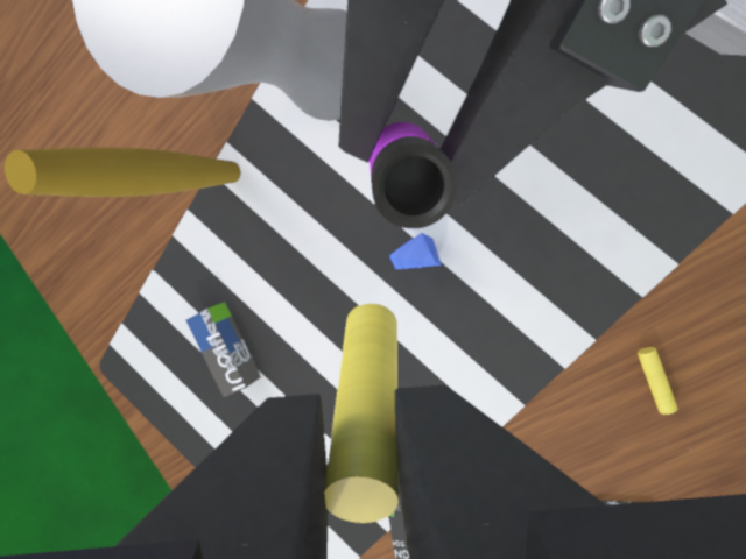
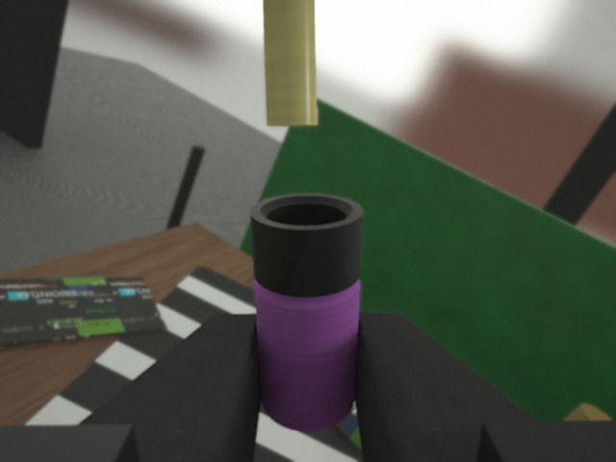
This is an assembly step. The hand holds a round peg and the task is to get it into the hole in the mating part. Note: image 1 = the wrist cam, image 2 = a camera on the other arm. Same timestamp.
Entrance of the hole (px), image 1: (414, 187)
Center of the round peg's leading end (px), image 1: (372, 324)
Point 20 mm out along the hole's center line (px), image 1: (429, 222)
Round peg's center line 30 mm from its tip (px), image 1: (362, 472)
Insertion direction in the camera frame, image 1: [-0.02, -0.40, 0.91]
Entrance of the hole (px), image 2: (306, 209)
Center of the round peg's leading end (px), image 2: (291, 125)
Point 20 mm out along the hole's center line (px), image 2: (305, 40)
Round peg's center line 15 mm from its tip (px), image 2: (289, 32)
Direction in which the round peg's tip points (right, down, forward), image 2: [0.02, 0.98, 0.21]
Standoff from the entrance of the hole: 7.6 mm
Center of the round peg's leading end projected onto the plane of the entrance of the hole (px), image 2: (292, 168)
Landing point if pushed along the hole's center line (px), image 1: (371, 304)

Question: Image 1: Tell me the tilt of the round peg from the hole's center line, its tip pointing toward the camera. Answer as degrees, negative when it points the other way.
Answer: 8

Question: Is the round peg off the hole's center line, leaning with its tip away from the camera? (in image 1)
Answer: No

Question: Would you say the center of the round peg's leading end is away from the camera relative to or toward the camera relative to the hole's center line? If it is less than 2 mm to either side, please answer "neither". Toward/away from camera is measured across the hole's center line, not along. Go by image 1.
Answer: Away

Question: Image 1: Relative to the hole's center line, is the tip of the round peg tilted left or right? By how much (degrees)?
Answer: Right, 5 deg

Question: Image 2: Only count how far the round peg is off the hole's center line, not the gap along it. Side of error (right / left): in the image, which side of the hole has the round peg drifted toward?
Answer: Left

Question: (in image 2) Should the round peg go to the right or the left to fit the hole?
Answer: It should go to the right.
